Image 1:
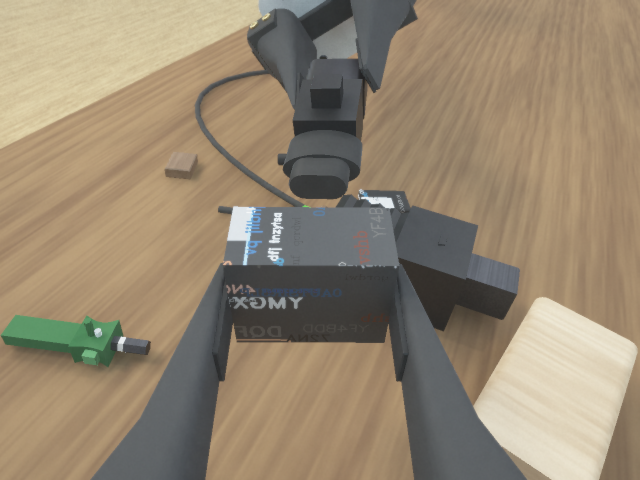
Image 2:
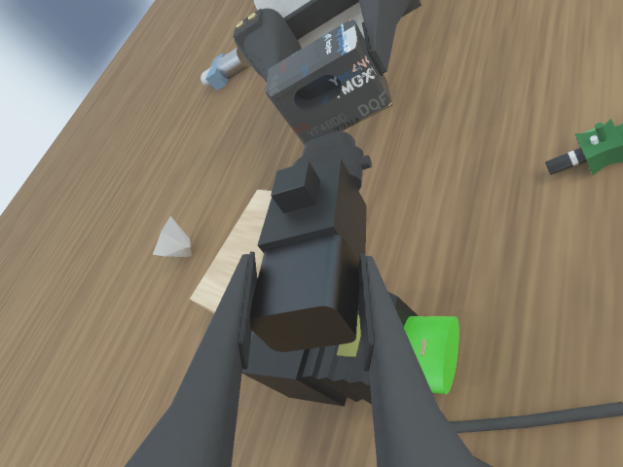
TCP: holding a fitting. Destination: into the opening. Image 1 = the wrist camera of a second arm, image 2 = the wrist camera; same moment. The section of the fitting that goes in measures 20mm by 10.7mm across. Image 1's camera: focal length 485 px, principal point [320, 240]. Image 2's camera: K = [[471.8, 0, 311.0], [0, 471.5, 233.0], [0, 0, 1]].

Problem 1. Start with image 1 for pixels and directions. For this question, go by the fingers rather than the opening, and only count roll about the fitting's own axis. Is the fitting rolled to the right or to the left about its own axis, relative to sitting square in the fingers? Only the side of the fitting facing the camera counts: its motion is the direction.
right
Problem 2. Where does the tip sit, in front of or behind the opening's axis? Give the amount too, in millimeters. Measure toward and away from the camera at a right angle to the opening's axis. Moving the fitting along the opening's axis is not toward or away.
behind, 6.6 mm
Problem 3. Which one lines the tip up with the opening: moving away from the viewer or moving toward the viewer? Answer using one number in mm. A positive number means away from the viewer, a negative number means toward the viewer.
-6.6
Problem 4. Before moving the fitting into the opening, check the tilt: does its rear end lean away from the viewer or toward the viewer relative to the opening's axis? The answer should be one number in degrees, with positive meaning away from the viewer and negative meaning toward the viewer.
-1
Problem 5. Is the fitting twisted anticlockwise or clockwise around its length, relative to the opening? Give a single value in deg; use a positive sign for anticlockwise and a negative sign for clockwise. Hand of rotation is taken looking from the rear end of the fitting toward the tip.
-5
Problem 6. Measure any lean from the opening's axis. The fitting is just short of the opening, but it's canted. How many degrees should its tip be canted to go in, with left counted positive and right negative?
-7°
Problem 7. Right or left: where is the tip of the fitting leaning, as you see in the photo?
left
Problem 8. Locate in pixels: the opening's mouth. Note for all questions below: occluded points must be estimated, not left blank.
[319, 231]
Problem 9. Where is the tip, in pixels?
[317, 187]
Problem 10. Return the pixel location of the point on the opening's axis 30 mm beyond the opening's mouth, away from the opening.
[319, 168]
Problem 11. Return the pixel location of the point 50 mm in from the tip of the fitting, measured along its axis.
[332, 108]
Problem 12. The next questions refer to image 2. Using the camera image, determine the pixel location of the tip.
[329, 146]
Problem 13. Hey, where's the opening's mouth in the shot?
[317, 93]
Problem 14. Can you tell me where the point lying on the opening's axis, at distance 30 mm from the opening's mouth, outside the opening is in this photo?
[319, 136]
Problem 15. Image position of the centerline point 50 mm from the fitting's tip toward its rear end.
[313, 252]
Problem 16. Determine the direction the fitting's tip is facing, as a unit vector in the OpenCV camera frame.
[0.12, -0.73, 0.67]
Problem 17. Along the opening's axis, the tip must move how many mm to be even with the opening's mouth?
28.4 mm
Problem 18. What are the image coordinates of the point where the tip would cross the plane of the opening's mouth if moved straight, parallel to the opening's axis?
[327, 105]
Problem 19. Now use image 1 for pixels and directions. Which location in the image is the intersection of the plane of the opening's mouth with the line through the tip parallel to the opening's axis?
[318, 248]
